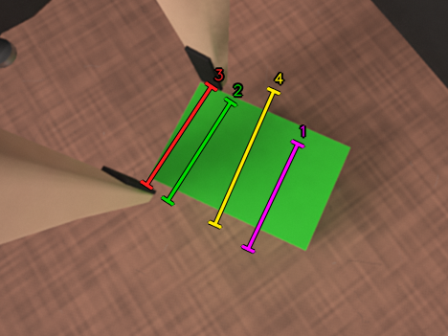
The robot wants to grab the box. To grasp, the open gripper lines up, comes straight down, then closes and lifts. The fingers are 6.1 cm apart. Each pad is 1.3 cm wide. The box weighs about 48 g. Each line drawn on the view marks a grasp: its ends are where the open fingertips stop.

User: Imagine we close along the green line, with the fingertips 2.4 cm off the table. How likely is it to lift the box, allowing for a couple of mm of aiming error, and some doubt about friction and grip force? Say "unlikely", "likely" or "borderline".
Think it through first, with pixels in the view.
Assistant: Open fingertips: (167, 200) and (230, 102)
Way in: clear.
The fingers overlap it by 3.5 cm from their tips.
Width at the pads: 4.6 cm
Once gripped, the pads press on it head-on.
Weight: about 48 g
Center of mass: (256, 175), 3.4 cm horizontally from the middle of where it's gripped
The pads can hold that.
Answer: likely
